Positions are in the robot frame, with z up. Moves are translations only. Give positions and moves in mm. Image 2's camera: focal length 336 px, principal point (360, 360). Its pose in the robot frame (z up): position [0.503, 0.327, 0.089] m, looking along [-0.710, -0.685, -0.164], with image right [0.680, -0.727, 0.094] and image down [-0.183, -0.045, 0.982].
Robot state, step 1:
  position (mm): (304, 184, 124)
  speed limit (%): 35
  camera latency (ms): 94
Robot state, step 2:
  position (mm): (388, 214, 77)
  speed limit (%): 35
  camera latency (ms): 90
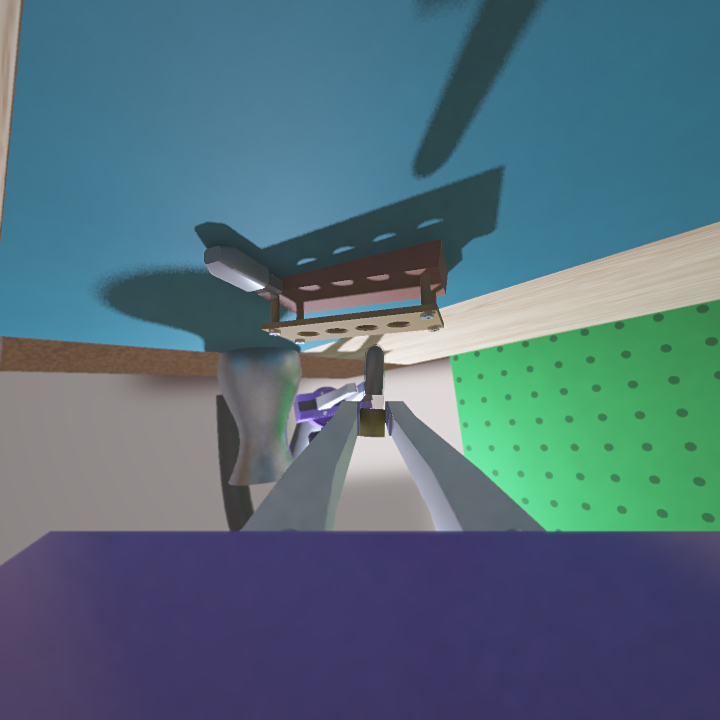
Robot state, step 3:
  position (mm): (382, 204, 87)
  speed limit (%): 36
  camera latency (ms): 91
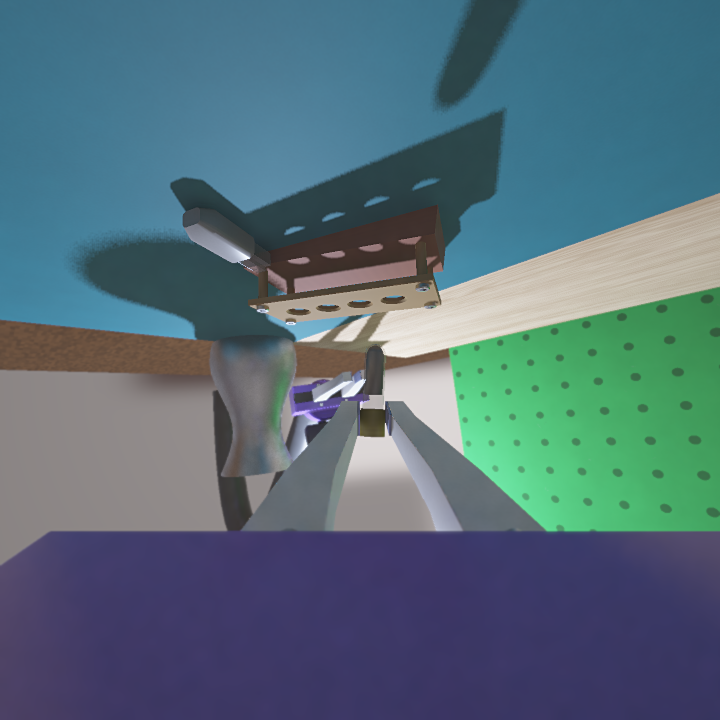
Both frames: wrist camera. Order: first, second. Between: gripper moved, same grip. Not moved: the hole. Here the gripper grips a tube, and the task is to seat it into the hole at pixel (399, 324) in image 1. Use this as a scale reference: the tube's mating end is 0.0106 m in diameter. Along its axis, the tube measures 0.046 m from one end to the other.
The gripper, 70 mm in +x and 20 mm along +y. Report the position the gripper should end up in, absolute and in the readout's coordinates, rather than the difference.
(452, 224, 87)
